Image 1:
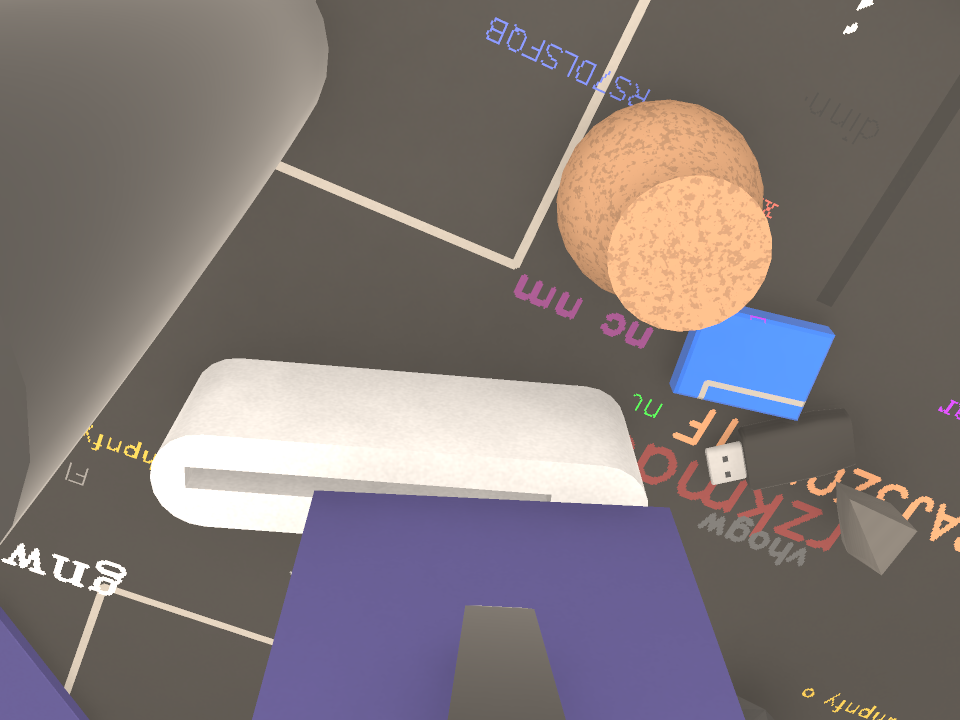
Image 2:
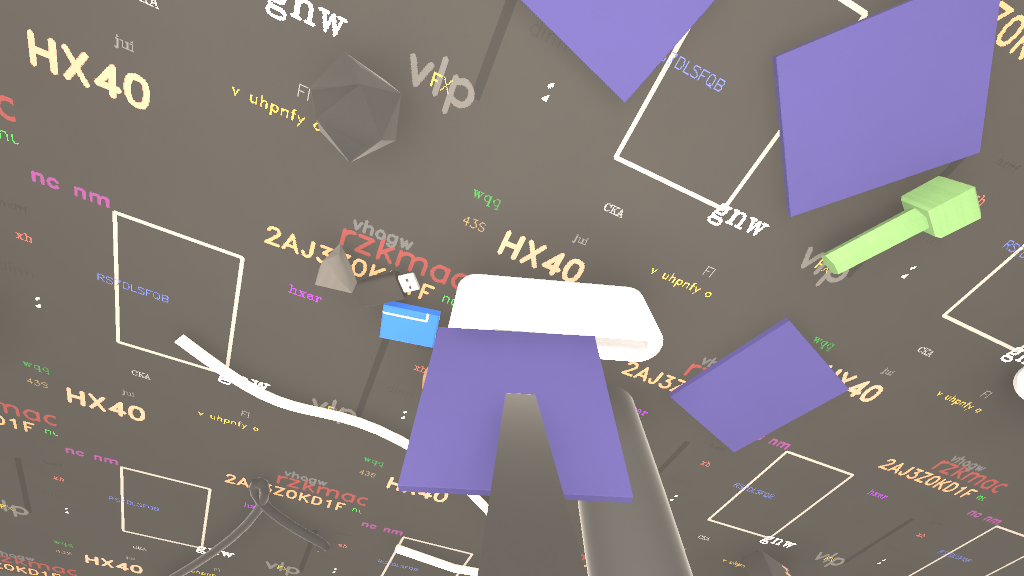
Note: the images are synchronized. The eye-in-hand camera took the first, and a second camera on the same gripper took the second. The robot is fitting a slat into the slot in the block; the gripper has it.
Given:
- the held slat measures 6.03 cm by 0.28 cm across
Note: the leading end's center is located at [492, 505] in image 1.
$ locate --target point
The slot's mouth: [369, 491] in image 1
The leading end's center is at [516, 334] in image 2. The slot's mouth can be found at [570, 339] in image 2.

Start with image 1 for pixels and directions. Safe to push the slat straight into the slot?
Not yet. Swing the slat's back end 2° away from the viewer, pivoting on its leading end. Move the slat 21.0 mm to the left and 1.1 mm toward the viewer. Then slide it straight in.
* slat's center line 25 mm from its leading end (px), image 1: [496, 595]
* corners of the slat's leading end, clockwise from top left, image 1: [314, 489], [669, 506], [667, 520], [314, 503]
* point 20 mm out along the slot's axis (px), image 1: [356, 564]
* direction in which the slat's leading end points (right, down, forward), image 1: [-0.01, -0.39, 0.92]
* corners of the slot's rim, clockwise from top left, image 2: [491, 328], [648, 341], [646, 349], [491, 337]
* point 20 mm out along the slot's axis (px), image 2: [576, 373]
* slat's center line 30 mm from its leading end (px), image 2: [516, 391]
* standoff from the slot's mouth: 0.3 mm
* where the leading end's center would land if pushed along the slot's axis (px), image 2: [516, 333]
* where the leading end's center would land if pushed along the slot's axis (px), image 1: [492, 504]

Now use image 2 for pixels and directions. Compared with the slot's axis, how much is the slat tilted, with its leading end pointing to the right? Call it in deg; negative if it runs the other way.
1
